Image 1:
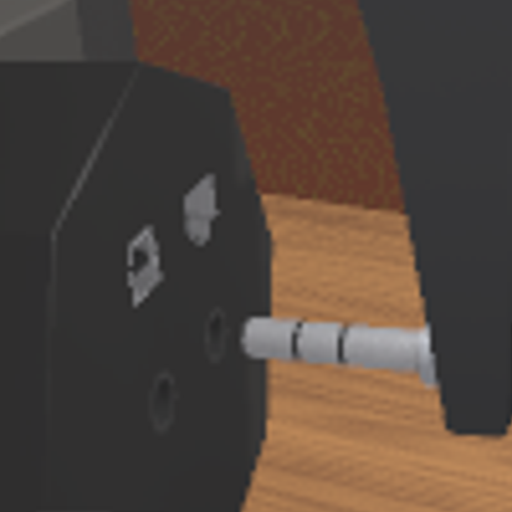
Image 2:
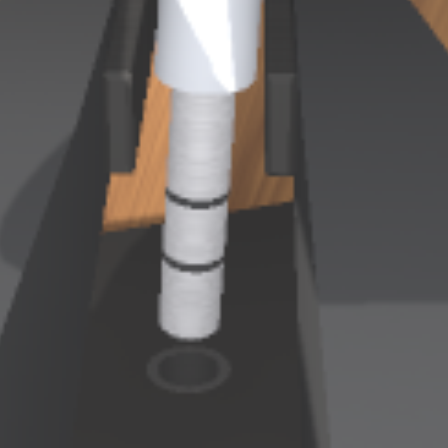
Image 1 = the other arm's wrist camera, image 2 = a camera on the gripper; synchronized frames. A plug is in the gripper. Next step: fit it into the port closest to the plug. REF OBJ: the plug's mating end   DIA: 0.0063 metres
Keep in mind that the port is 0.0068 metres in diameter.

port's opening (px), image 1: [216, 335]
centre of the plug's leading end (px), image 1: [246, 336]
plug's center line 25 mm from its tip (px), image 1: [396, 349]
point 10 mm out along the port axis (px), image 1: [275, 338]
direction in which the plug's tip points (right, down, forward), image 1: [-0.92, -0.06, 0.39]
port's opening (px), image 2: [188, 369]
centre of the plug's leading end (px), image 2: [188, 329]
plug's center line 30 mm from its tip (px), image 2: [205, 73]
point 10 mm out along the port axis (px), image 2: [187, 290]
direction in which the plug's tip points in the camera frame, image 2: [-0.07, 0.94, 0.33]
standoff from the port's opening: 5.3 mm
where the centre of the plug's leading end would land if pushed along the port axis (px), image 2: [189, 369]
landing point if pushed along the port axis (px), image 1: [216, 334]
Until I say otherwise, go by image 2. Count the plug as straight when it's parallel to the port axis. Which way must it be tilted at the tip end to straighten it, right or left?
right
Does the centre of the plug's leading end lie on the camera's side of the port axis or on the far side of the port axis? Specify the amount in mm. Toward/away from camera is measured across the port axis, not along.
camera's side, 0.1 mm
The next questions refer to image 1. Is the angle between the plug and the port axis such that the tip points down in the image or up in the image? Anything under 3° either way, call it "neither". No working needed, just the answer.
neither
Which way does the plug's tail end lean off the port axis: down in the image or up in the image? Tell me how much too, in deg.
down, 2°
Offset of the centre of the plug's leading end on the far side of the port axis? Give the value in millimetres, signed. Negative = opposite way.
-0.1
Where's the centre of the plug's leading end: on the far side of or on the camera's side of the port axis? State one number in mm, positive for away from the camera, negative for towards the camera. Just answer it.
-0.1
